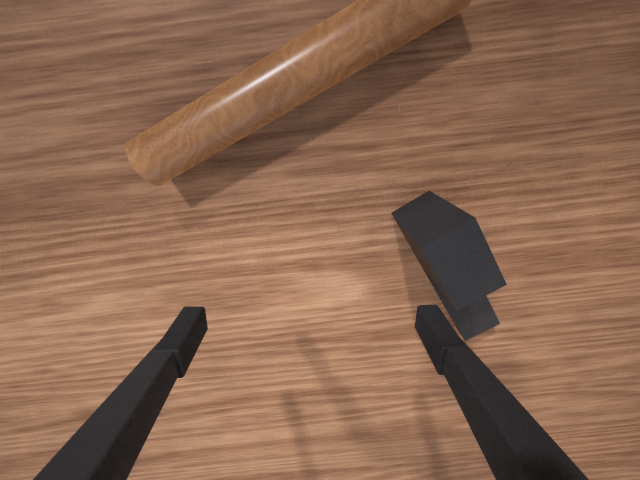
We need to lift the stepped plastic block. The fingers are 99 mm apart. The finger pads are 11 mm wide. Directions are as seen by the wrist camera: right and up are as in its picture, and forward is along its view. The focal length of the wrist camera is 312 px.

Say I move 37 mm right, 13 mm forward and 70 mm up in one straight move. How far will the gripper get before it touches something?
About 46 mm
